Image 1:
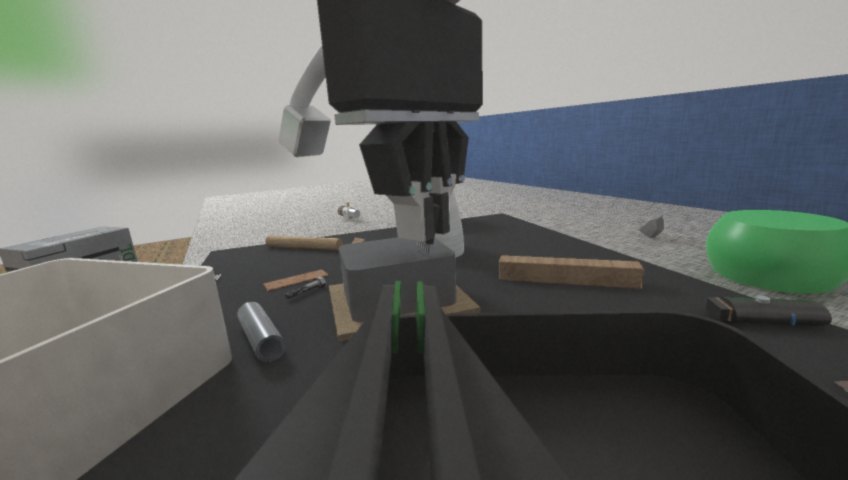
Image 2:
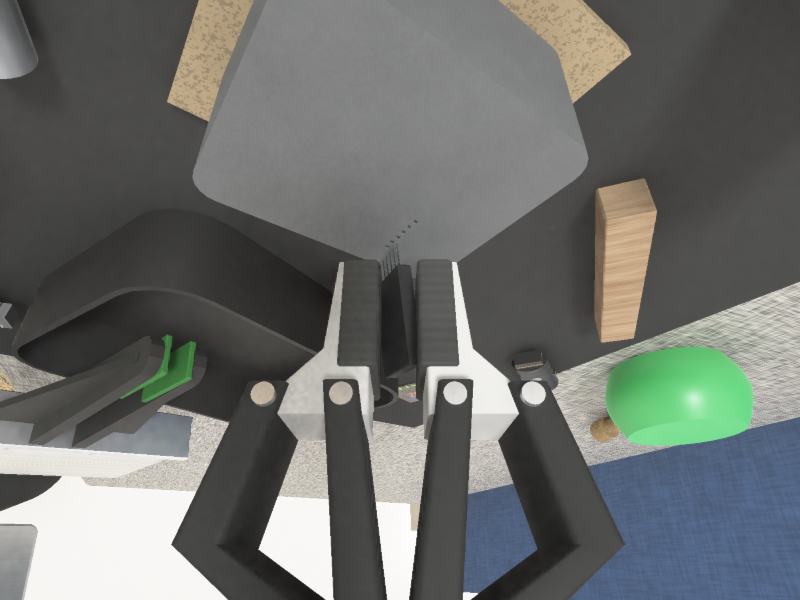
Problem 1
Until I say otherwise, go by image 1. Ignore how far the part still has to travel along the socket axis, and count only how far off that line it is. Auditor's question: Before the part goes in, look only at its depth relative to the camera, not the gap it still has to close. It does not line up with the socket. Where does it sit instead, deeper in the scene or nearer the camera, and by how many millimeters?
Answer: Nearer the camera, 5 mm

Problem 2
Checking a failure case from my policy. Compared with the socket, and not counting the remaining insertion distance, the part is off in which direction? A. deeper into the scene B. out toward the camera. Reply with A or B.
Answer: B

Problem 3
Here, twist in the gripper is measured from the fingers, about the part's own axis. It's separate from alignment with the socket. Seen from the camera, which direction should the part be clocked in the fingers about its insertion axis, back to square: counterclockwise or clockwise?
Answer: counterclockwise

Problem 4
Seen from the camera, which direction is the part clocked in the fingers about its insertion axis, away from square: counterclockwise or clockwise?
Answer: clockwise

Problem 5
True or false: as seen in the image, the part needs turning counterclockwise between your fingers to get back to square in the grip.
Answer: True

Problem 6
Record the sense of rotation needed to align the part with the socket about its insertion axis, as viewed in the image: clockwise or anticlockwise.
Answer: clockwise

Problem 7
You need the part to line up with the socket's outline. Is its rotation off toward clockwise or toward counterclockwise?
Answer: It's off toward counterclockwise.

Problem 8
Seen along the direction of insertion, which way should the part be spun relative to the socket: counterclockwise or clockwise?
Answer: It should be spun clockwise.

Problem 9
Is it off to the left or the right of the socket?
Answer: right

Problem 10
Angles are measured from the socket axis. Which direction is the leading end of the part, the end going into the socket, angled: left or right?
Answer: left

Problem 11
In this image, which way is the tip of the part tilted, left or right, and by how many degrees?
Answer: Left, 12.8 degrees
